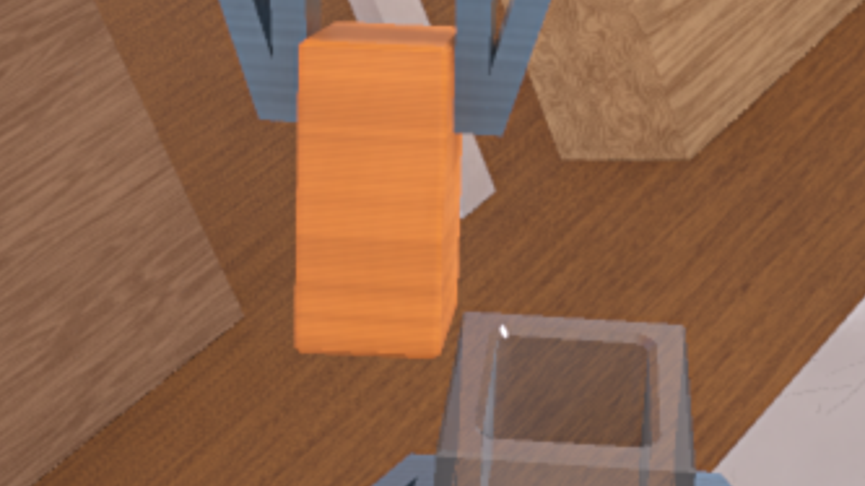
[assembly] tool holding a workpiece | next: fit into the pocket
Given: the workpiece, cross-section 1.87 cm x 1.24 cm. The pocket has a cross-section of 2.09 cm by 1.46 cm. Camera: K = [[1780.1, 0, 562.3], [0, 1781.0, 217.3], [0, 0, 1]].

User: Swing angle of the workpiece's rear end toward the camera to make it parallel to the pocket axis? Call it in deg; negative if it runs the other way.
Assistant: 11
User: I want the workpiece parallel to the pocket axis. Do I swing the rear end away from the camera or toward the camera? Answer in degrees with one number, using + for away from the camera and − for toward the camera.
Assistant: -11
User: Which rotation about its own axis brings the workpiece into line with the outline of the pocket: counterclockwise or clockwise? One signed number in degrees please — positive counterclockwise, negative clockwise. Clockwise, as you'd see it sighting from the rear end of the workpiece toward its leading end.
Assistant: 0
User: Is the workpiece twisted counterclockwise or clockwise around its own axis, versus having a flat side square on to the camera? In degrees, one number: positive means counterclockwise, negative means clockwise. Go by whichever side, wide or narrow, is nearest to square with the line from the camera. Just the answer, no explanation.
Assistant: -7
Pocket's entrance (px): [570, 382]
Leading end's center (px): [379, 329]
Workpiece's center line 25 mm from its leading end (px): [386, 50]
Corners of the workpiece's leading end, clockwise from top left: [331, 302], [452, 308], [434, 359], [299, 352]
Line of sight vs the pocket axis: 63°
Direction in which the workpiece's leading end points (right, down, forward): [-0.04, 0.98, 0.20]
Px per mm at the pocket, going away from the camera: 5.1
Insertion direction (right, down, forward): [-0.05, 0.93, 0.38]
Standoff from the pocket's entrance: 4.5 mm
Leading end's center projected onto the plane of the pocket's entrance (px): [379, 374]
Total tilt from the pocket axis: 11°
